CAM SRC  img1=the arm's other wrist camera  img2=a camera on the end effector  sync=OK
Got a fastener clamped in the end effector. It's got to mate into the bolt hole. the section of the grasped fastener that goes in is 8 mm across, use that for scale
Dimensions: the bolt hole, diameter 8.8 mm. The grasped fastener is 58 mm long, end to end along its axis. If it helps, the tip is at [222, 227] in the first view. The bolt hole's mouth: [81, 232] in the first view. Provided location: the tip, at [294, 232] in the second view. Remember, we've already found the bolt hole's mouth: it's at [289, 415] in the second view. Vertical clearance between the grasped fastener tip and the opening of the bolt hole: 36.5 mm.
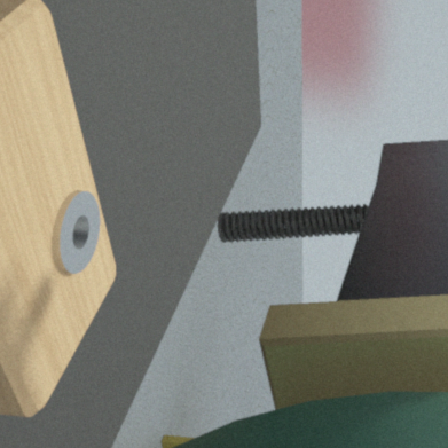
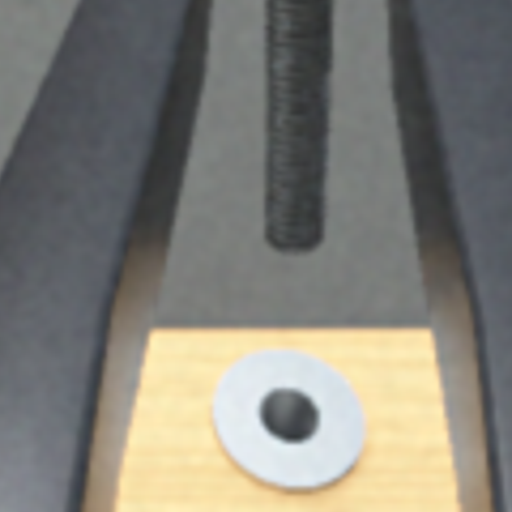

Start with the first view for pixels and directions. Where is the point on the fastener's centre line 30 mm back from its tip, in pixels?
[340, 220]

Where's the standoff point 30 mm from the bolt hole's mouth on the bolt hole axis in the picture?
[198, 244]

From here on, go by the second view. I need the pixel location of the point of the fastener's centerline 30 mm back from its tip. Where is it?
[298, 49]

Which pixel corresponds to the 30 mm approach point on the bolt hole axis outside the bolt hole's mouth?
[333, 269]

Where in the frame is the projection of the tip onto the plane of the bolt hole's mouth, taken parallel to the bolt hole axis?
[243, 414]

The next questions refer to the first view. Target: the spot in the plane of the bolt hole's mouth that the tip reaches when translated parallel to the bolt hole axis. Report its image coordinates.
[75, 212]

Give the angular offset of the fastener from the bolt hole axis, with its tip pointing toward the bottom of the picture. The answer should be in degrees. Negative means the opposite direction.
9.1

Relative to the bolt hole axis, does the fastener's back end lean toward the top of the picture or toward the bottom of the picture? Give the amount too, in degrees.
up, 9.1°

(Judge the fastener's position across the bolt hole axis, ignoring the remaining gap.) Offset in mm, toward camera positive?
4 mm

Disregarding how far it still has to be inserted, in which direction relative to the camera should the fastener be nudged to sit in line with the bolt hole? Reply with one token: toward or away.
away

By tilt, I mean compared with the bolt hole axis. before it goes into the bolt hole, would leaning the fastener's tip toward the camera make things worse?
no

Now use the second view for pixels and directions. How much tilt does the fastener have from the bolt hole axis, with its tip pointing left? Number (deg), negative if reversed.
-10.0
